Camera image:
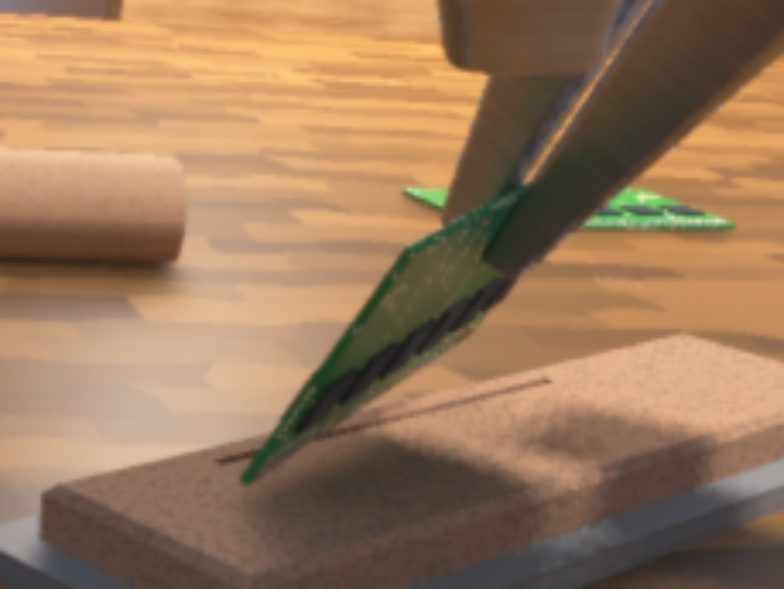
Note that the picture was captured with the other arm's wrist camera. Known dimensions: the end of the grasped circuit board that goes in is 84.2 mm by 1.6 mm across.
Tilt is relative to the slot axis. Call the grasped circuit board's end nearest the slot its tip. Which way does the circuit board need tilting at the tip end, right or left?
Right
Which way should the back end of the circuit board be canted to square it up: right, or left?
It should be canted left.
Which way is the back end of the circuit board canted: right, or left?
It's canted right.
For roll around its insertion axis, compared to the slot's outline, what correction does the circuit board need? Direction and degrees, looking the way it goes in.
Clockwise 17°
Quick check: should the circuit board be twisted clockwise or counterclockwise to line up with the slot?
clockwise
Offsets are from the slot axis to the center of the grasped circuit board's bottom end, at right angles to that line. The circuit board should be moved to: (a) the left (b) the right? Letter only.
b
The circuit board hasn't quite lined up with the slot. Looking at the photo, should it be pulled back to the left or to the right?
It should be pulled back to the right.
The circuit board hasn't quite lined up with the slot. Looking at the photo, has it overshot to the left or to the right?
It has overshot to the left.
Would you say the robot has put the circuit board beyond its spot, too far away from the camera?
No
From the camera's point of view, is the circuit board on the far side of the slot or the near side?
The near side
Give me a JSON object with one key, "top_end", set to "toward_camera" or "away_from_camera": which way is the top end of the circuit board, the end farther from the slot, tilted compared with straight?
{"top_end": "toward_camera"}
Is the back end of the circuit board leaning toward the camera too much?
Yes
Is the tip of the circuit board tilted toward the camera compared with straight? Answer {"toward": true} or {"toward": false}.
{"toward": false}
